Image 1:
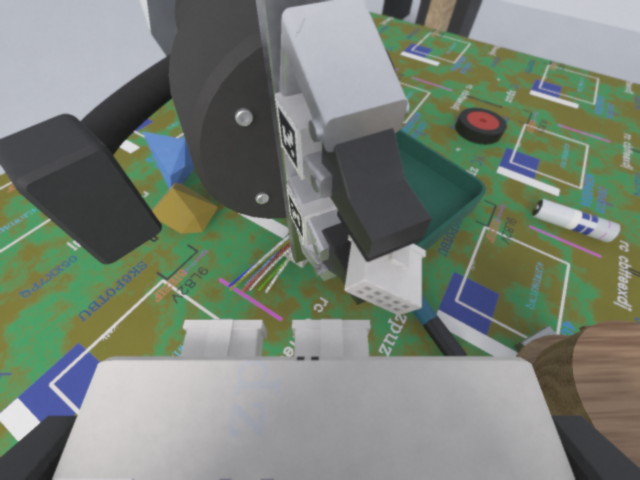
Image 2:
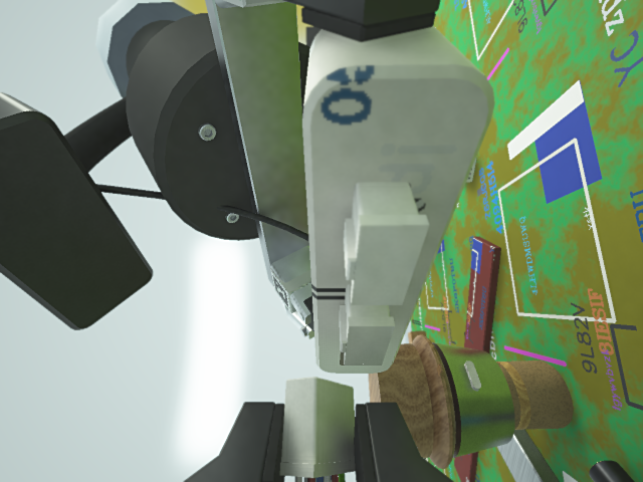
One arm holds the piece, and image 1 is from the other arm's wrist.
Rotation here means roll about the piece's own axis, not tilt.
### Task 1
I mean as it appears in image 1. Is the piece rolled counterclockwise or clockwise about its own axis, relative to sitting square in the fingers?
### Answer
Clockwise

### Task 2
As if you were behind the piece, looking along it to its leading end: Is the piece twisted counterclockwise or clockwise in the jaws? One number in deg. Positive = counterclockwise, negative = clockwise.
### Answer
+31
